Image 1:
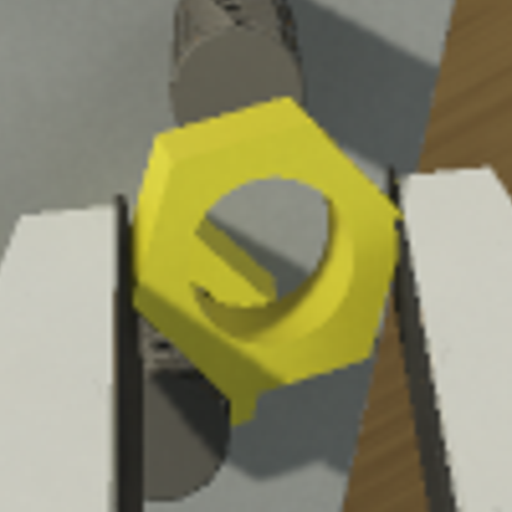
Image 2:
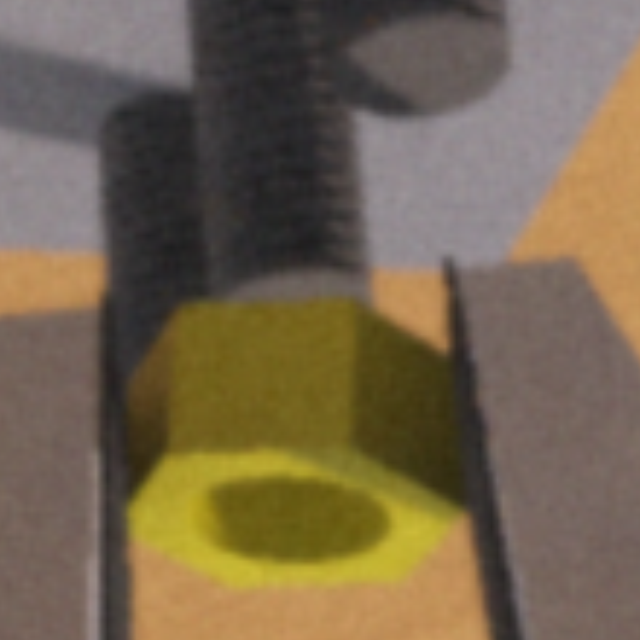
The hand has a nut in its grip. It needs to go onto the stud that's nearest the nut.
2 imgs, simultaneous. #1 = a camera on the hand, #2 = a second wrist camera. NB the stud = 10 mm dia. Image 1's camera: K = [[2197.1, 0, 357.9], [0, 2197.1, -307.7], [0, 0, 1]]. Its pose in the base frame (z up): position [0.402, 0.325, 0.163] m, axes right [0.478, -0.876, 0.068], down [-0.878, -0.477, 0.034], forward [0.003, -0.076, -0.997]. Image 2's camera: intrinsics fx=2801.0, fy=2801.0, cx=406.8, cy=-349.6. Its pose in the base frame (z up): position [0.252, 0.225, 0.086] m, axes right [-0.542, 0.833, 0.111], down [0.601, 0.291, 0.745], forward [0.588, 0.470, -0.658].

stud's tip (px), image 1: (237, 94)
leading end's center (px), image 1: (250, 227)
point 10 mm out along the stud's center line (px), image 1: (239, 126)
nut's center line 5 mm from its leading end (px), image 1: (262, 246)
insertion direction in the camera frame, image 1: [-0.07, -0.03, 1.00]
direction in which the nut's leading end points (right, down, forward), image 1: [-0.21, -0.02, 0.98]
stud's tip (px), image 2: (293, 313)
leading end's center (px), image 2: (297, 369)
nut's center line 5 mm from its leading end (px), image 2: (292, 457)
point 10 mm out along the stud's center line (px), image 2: (308, 476)
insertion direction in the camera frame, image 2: [-0.11, -0.74, 0.66]
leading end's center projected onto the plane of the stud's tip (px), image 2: (286, 247)
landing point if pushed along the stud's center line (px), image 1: (248, 198)

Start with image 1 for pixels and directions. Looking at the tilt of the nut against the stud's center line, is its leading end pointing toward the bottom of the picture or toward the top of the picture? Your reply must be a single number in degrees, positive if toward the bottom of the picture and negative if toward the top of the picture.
+0.8

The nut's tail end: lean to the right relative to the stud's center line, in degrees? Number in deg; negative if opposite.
+8.0

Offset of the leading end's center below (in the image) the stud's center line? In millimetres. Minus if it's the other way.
+7

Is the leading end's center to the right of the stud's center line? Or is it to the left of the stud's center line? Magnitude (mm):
right, 1 mm

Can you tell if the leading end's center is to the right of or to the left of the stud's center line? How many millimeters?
right, 1 mm
